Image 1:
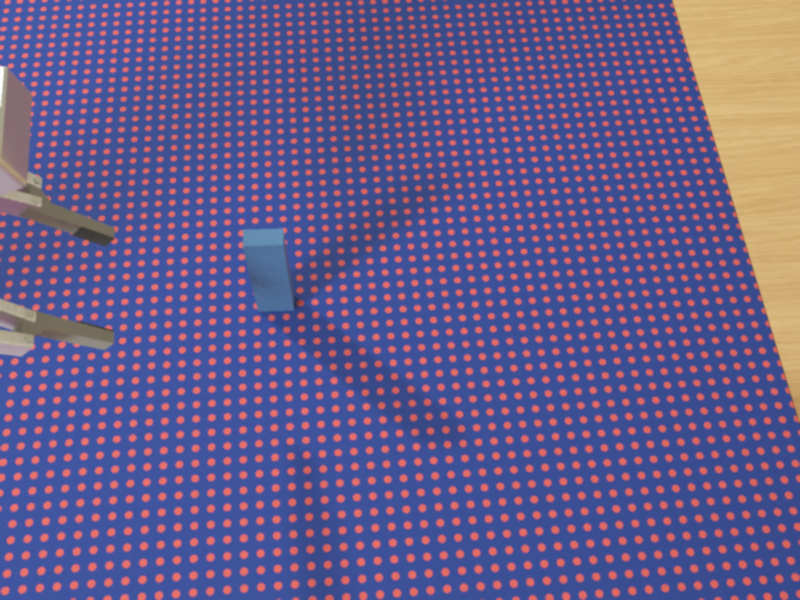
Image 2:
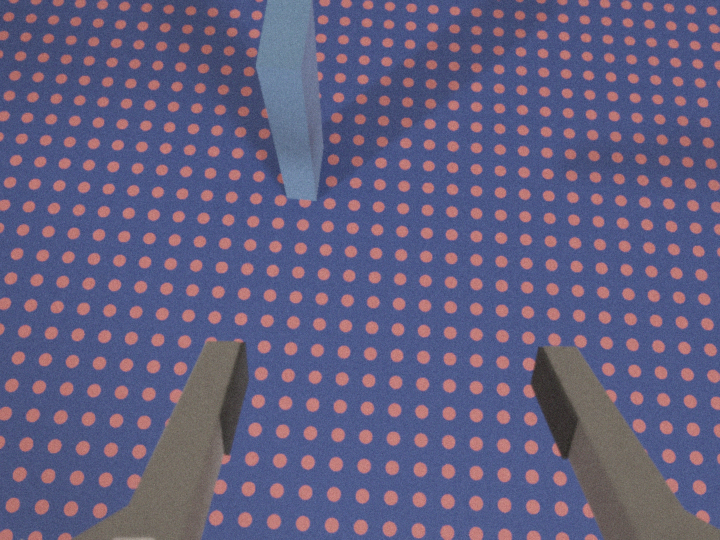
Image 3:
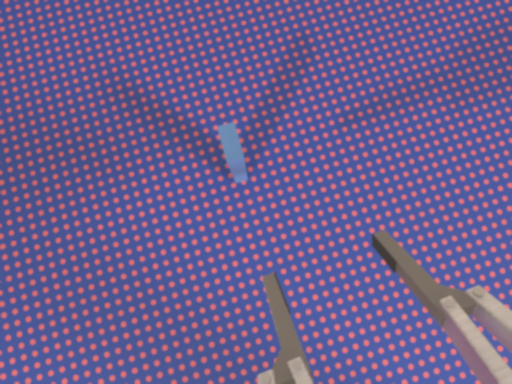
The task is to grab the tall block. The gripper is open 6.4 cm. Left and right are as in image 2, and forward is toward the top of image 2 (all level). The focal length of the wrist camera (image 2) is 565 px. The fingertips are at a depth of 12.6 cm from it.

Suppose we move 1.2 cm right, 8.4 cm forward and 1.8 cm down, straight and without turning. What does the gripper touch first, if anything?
The tall block
